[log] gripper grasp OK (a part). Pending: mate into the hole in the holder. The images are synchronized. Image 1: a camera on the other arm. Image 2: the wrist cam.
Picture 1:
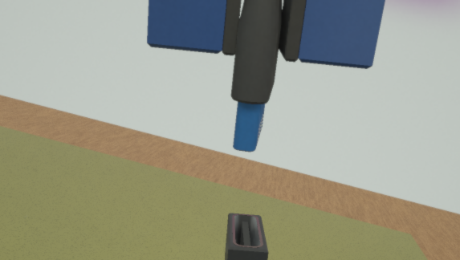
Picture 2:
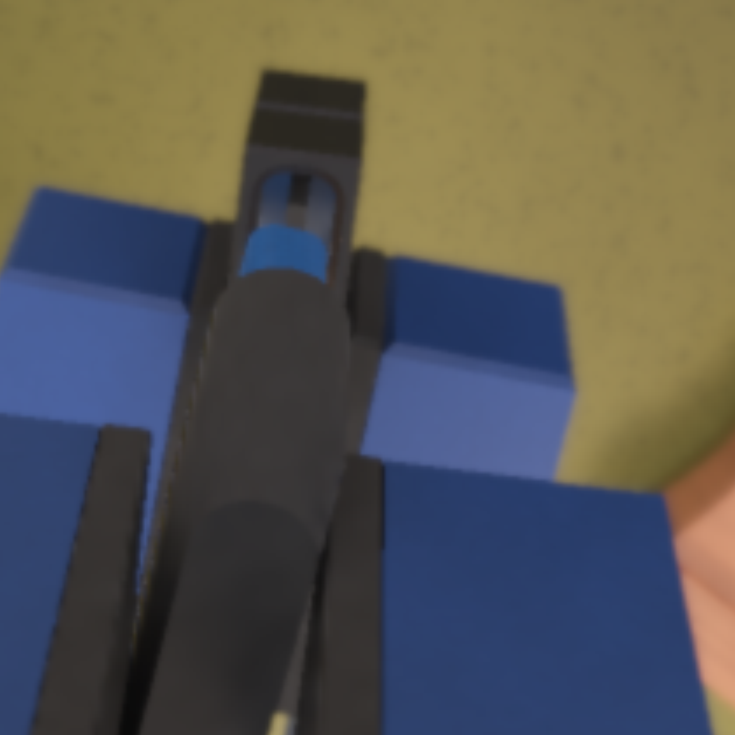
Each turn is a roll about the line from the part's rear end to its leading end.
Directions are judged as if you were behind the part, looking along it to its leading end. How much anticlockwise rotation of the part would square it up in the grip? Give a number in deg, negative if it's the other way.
+6.9
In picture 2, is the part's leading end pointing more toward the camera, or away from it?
Away
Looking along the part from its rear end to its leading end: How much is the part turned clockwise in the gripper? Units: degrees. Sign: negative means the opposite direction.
+6.9
